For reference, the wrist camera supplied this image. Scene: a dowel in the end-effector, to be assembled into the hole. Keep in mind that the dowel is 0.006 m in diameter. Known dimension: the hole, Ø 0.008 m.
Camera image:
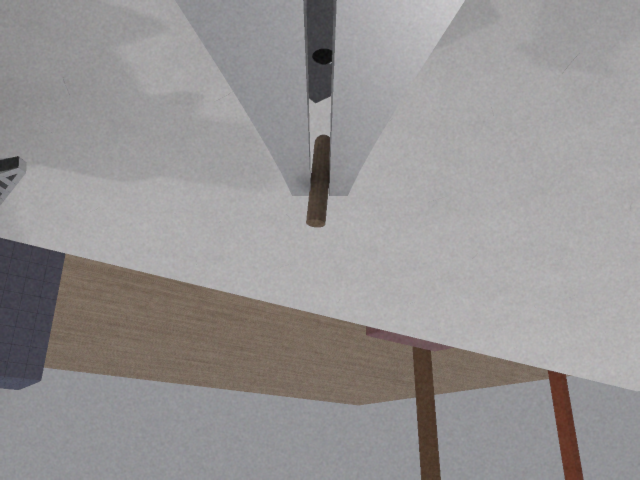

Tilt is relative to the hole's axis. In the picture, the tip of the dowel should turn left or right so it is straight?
left

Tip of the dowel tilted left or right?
Right

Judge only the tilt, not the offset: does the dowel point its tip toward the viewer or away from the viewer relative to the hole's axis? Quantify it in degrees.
toward, 1 deg

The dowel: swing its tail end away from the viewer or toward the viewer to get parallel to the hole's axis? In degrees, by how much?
toward, 1 deg

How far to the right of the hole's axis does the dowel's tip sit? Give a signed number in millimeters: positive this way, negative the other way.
0.0
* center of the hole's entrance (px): (324, 56)
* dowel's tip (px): (324, 136)
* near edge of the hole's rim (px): (323, 48)
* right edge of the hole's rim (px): (335, 56)
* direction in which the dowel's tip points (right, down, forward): [0.09, -0.92, 0.38]
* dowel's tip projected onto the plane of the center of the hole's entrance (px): (324, 55)
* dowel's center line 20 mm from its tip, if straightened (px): (324, 189)
